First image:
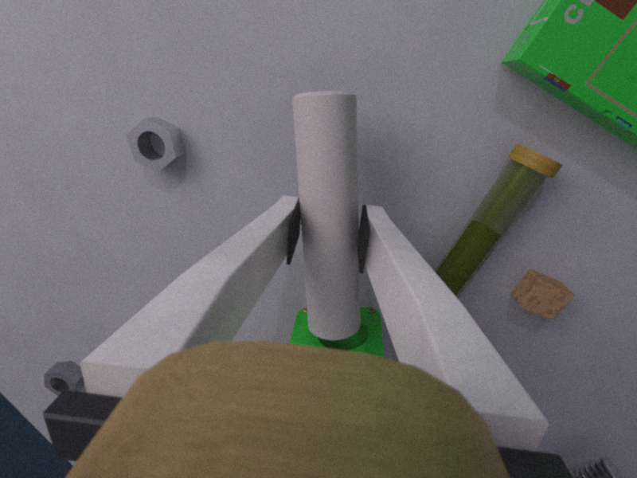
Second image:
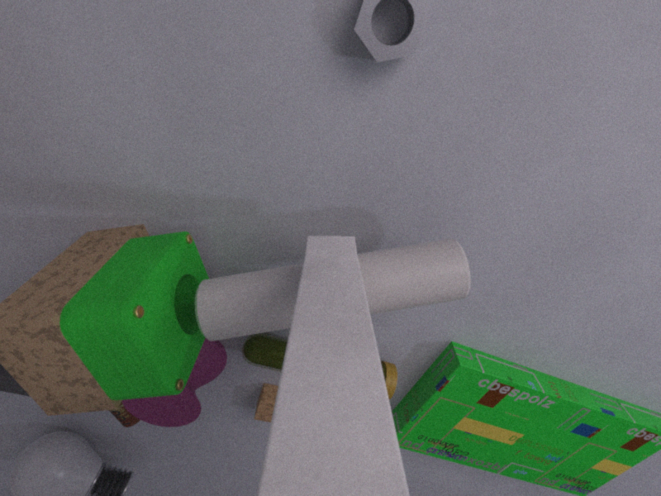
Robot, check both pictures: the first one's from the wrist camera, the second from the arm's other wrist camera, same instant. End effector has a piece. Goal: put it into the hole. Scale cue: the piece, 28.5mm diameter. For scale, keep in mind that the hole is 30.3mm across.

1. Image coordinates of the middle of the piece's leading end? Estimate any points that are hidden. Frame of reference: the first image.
[334, 326]

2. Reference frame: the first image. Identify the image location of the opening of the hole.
[342, 332]

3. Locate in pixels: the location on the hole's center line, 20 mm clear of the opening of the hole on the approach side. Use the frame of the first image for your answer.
[341, 304]

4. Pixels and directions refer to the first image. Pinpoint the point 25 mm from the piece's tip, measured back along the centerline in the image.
[332, 285]

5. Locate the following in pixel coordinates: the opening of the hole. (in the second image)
[190, 304]

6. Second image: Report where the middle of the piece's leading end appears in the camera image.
[206, 310]

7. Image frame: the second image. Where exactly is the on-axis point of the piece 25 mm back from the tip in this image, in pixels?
[258, 301]

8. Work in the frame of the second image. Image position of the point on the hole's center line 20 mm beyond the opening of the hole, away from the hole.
[229, 299]

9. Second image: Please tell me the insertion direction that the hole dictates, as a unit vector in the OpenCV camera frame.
[-0.99, 0.12, 0.08]

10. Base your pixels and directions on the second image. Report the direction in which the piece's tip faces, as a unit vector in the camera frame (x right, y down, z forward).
[-0.99, 0.17, 0.01]

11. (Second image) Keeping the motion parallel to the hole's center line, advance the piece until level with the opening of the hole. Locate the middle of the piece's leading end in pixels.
[179, 313]

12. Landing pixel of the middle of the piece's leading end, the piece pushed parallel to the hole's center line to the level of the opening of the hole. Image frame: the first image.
[335, 345]

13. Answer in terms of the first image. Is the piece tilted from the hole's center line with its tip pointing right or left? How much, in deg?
1 deg left

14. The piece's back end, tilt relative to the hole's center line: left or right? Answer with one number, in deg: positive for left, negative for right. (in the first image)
-1

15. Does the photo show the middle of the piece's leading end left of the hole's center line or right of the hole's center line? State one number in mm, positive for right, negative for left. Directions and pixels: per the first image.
-5

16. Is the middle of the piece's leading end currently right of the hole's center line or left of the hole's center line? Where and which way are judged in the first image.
Left

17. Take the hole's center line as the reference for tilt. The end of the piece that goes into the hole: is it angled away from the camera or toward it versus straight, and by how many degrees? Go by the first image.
Toward the camera, 5°

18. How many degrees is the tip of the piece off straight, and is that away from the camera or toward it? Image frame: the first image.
5°, toward the camera

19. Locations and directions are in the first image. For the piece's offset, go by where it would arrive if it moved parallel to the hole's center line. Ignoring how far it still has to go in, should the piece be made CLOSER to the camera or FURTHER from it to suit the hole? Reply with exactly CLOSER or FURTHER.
FURTHER

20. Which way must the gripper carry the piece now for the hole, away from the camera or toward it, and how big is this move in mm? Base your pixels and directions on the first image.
Away from the camera, 11 mm.

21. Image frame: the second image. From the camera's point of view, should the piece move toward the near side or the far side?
Toward the far side.

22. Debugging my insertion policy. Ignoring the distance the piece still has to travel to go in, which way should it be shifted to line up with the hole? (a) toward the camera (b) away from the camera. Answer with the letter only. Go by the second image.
b

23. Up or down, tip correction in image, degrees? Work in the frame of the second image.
Up 3°

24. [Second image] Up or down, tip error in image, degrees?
Down 3°
